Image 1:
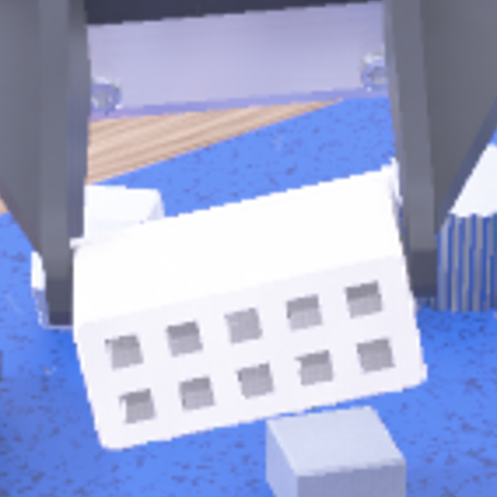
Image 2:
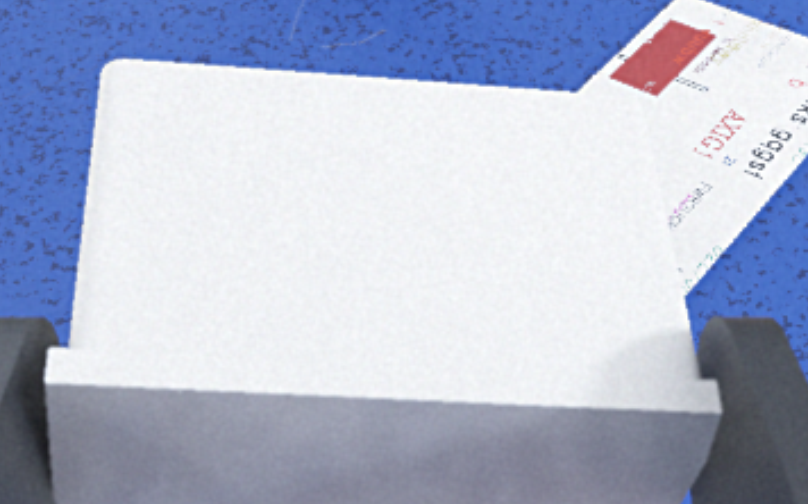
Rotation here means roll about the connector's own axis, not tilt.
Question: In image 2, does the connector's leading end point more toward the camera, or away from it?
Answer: away

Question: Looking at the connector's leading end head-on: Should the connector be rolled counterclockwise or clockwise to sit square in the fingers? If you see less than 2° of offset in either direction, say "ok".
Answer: clockwise
